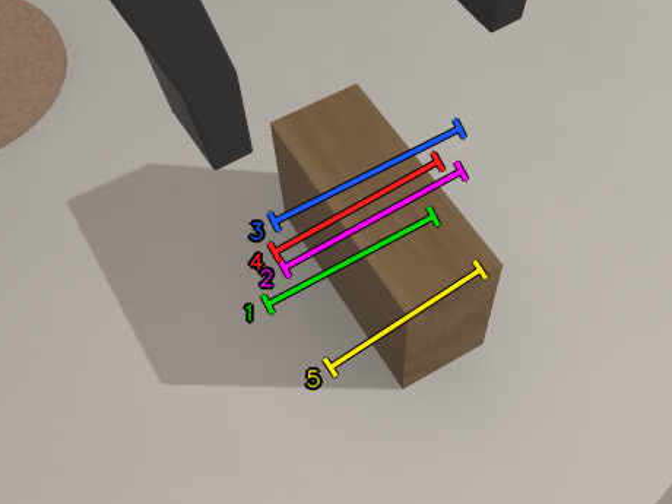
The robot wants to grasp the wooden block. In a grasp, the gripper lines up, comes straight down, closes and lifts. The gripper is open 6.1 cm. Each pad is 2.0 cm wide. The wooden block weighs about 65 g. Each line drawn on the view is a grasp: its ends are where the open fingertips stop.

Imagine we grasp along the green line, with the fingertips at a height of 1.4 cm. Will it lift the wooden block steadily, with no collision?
Yes.
